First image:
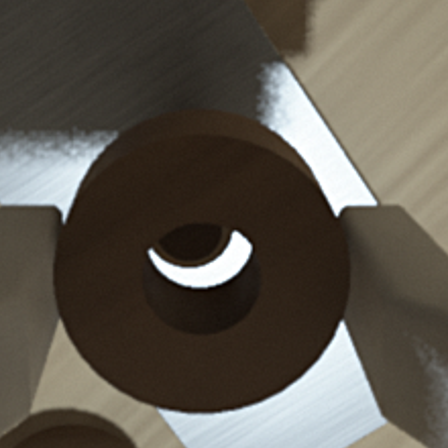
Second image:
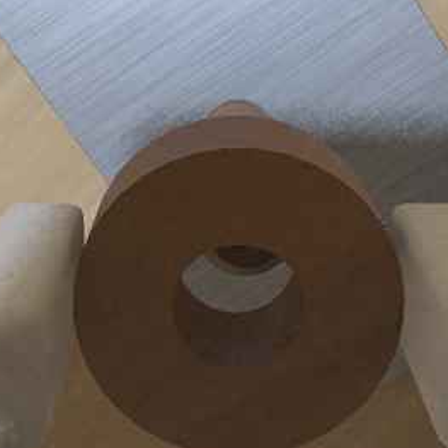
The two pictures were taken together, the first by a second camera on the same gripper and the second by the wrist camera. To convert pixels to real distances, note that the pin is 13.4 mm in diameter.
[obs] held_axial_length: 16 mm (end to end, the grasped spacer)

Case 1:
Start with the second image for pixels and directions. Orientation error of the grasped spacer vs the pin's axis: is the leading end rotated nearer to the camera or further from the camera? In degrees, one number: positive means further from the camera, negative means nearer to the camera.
0

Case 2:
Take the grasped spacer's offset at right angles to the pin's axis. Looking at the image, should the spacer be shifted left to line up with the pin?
No

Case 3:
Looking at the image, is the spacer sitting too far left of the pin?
Yes

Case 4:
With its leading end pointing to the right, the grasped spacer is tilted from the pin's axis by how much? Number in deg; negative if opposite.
0

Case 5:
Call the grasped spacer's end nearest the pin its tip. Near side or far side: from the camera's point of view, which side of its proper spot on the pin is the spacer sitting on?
Far side
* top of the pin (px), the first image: [189, 230]
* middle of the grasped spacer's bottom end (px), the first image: [199, 236]
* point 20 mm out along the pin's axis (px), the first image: [190, 282]
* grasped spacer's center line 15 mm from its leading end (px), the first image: [201, 277]
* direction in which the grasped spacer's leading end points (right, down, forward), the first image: [0.00, -0.23, 0.97]
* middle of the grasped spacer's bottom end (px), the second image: [236, 257]
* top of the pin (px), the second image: [246, 232]
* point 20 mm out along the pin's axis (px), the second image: [250, 291]
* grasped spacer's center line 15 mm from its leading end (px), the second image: [238, 305]
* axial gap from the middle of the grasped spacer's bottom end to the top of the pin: 6.1 mm
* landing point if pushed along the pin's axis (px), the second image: [235, 241]
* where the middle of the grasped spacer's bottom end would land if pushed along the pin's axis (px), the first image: [198, 223]
